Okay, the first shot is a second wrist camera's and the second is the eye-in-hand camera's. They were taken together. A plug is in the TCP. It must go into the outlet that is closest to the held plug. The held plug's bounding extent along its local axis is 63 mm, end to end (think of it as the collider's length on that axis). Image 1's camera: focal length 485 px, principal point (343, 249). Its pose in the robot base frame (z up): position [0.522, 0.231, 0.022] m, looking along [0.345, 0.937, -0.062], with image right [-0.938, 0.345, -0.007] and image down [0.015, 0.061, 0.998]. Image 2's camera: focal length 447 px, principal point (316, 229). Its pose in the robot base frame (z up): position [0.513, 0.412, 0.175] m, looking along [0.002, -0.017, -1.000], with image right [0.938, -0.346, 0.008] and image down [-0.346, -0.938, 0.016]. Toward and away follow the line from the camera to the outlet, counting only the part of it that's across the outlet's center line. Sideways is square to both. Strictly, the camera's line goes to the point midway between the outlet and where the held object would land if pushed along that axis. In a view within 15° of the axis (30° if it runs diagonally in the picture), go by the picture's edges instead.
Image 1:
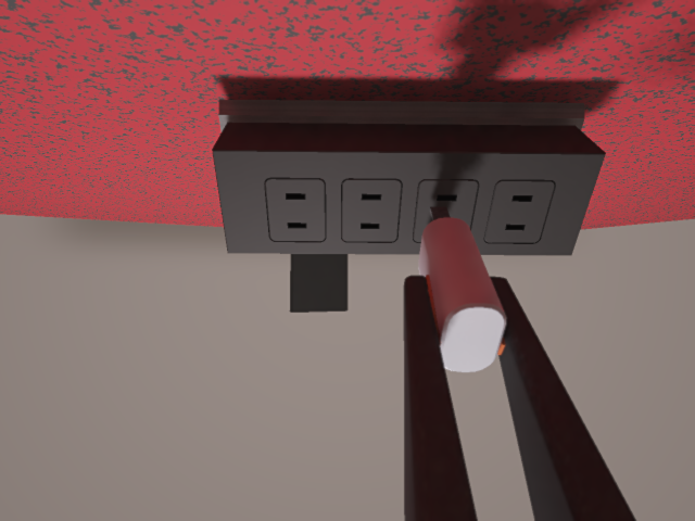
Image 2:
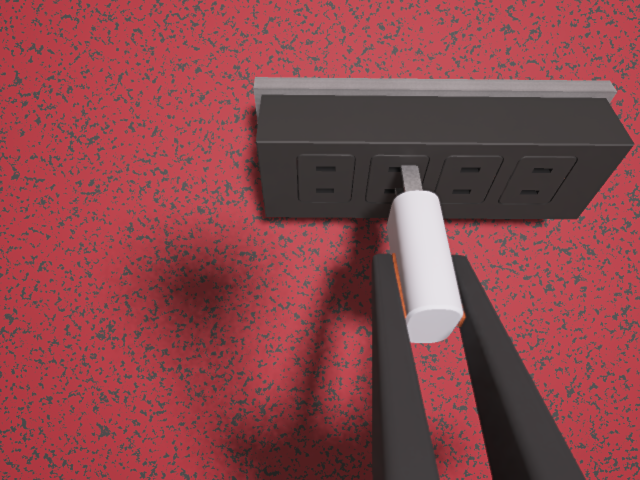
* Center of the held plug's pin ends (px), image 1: (435, 222)
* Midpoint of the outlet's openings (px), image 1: (444, 212)
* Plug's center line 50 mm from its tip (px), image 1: (462, 309)
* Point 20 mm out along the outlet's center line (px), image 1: (454, 241)
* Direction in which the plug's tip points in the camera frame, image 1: [0.00, -0.56, 0.83]
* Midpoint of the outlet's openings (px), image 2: (395, 180)
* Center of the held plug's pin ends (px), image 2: (406, 177)
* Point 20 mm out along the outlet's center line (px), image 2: (401, 219)
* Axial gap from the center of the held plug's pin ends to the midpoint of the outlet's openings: 1.7 mm
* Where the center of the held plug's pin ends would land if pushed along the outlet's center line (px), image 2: (405, 174)
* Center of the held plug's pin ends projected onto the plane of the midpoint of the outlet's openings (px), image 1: (434, 220)
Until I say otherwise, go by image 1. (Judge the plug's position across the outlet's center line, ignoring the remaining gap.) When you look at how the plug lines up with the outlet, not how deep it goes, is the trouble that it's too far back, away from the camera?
Yes
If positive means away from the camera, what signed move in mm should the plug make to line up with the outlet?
-1.9 mm
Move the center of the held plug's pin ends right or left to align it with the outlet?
Right
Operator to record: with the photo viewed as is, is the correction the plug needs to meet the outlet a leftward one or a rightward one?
Rightward
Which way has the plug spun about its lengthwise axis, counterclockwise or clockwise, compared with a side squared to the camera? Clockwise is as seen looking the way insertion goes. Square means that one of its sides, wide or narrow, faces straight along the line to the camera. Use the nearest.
Clockwise
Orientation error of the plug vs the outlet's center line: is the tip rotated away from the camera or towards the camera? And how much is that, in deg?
0.0°
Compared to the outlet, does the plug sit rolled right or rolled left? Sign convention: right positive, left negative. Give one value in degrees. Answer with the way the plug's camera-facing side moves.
0.8
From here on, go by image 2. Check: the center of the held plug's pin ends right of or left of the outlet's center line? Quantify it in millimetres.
Right, 4.2 mm
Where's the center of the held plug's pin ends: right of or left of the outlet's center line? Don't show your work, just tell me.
Right
